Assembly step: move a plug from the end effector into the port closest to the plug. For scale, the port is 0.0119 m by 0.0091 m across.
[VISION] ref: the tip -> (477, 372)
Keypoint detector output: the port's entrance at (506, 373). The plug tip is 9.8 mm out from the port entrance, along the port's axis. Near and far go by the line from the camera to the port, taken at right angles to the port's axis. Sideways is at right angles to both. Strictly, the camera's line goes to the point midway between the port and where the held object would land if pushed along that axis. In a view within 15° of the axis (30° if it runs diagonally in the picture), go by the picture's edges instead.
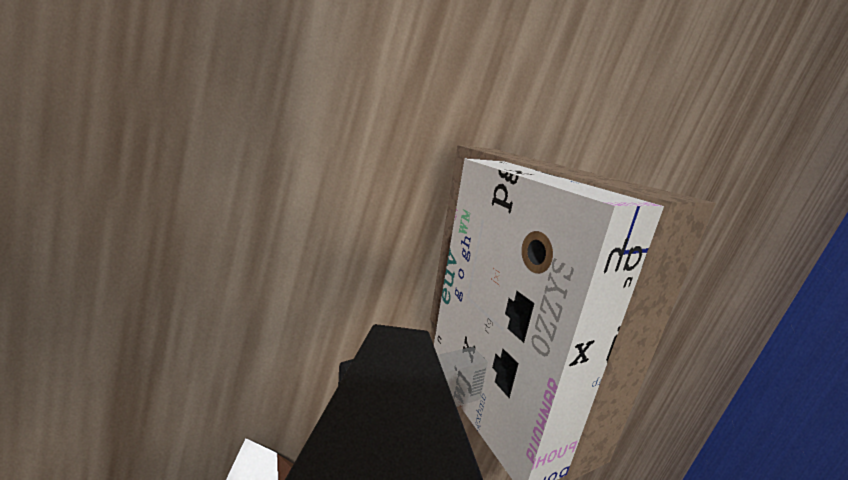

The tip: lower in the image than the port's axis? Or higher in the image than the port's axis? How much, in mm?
higher, 2 mm
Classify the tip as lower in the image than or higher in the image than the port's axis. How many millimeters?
higher, 2 mm
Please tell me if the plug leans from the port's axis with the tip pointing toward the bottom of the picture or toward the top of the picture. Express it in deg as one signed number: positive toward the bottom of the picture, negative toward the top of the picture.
-1
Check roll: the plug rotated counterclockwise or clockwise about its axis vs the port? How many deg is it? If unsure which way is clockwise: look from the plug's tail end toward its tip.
counterclockwise, 2°
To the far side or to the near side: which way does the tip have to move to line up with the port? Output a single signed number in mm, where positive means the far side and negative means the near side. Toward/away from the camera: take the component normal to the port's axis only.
+1
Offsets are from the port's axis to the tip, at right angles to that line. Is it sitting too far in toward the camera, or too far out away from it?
Too far in toward the camera
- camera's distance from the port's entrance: 10.9 cm
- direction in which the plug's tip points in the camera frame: [0.88, -0.05, 0.48]
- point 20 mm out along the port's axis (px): (443, 389)
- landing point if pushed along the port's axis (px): (506, 365)
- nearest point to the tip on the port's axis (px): (476, 380)
